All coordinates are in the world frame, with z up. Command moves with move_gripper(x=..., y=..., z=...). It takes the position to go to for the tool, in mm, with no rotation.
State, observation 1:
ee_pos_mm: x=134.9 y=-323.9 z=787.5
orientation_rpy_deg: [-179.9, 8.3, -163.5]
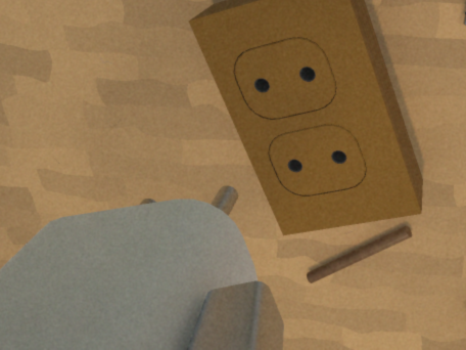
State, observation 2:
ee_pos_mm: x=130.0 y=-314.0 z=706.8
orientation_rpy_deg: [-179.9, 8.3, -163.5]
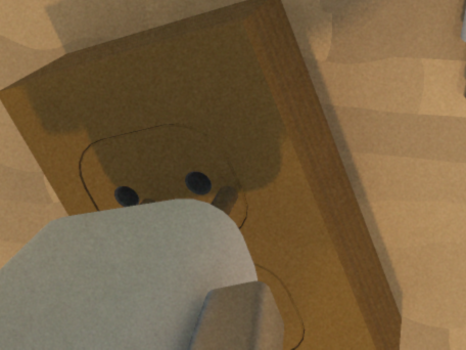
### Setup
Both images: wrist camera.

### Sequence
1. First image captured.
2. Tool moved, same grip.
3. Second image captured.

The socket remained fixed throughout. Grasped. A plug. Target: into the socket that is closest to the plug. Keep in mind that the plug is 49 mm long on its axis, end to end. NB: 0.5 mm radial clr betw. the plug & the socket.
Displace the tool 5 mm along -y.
move_gripper(x=130.0, y=-319.0, z=706.8)
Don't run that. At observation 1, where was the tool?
x=134.9 y=-323.9 z=787.5
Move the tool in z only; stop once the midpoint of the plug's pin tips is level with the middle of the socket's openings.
move_gripper(x=130.0, y=-314.0, z=704.9)
